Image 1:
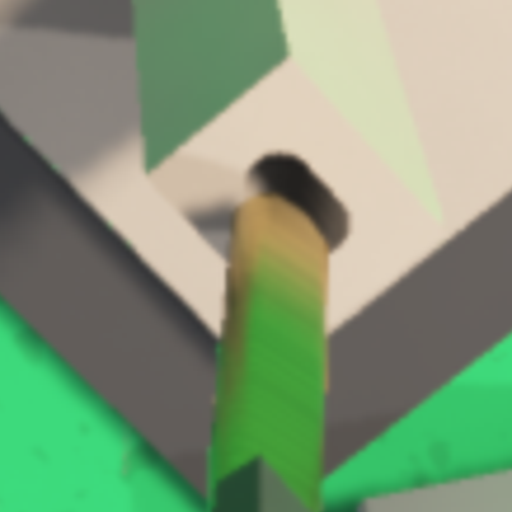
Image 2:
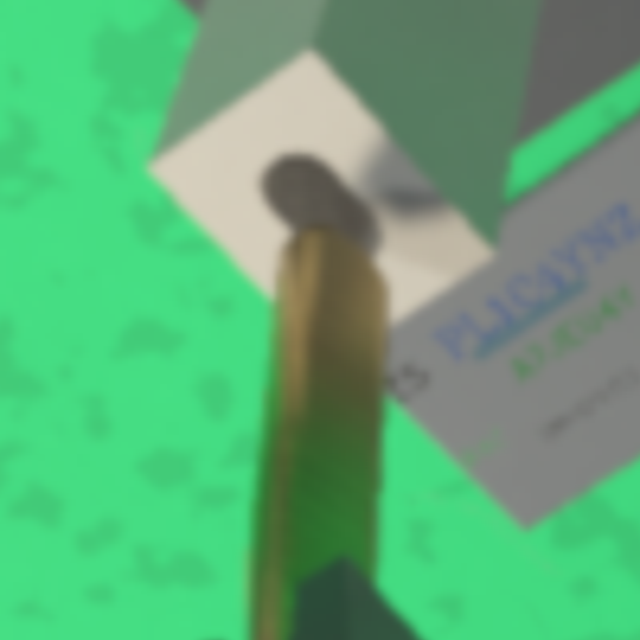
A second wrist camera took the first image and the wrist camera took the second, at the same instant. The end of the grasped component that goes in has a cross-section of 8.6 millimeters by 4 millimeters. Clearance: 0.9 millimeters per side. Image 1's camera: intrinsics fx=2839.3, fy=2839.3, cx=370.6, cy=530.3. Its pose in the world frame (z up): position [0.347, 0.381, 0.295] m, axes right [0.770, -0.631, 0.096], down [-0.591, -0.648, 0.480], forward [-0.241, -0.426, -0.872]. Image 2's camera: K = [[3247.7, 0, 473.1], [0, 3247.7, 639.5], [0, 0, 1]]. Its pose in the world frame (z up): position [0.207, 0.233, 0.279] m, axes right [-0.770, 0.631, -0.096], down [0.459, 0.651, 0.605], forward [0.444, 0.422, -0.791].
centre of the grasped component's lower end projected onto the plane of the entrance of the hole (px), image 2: (344, 222)
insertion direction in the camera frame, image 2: [0.10, -0.60, 0.79]
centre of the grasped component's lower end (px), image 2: (337, 249)
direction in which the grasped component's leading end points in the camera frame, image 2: [0.00, -0.55, 0.84]
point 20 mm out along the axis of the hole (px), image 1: (317, 305)
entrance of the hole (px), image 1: (297, 204)
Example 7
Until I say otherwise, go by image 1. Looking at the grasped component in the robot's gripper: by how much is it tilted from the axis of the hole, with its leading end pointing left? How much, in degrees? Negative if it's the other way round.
-6
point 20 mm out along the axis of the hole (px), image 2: (281, 364)
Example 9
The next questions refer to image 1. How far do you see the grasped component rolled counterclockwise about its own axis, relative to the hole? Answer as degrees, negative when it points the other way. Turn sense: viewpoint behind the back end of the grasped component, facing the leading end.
13
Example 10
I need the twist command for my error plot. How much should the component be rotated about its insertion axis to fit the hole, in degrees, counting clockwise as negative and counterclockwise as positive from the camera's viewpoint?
-13°
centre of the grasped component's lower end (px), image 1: (281, 214)
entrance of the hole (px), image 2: (322, 211)
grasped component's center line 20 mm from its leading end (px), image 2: (326, 387)
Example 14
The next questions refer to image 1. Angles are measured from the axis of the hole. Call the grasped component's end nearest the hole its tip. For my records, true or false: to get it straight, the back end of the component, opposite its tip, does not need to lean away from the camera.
True
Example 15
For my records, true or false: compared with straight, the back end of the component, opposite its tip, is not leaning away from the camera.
False
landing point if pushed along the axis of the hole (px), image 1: (278, 196)
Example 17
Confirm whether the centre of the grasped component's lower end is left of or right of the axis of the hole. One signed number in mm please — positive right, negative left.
-1
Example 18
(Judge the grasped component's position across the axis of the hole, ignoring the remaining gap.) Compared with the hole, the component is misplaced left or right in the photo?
Left
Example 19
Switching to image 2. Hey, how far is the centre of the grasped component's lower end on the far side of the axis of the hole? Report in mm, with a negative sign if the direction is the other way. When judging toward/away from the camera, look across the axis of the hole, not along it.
0
